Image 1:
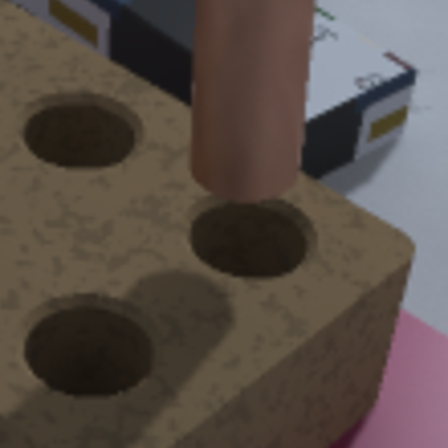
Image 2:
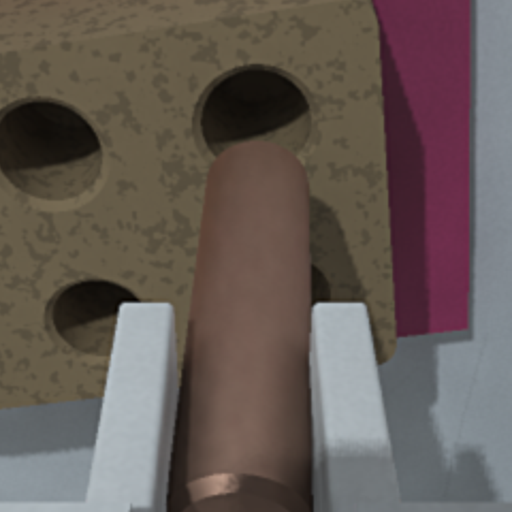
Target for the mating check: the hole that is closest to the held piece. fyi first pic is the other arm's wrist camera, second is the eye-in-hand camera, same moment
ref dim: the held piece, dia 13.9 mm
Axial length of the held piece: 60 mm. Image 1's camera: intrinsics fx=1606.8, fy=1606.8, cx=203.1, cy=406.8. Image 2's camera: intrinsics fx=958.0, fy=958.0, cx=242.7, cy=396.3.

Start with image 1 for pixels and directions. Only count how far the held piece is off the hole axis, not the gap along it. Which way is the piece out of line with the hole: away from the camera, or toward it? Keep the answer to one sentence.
It is out of line toward the camera.
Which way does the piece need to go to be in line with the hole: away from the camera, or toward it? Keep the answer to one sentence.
It needs to go away from the camera.
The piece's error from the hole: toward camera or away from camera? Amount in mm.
Toward camera, 2.1 mm.
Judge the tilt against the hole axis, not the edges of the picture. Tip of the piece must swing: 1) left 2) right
1
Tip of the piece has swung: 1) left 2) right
2
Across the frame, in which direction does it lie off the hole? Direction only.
left
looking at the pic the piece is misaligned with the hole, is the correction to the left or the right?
to the right
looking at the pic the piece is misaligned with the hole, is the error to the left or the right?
to the left
